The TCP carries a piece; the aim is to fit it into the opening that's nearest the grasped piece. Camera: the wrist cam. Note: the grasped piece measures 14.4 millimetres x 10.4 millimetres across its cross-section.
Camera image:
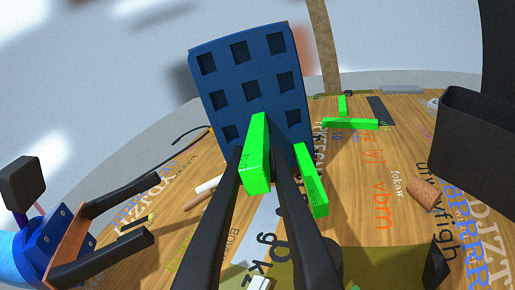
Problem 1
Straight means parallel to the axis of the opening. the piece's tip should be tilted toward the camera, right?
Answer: yes

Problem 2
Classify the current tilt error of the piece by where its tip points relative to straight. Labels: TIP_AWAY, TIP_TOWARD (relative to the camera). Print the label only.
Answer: TIP_AWAY

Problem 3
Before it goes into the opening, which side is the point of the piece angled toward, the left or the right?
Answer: It's angled toward the right.

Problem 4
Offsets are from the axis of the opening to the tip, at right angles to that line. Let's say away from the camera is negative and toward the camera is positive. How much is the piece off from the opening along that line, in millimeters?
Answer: +6.1 mm

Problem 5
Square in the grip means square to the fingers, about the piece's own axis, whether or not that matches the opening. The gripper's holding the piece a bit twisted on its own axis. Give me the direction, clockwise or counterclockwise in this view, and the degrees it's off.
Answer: Counterclockwise, 16°

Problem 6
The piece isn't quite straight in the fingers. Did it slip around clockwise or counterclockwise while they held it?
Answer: It slipped around counterclockwise, 16 degrees.
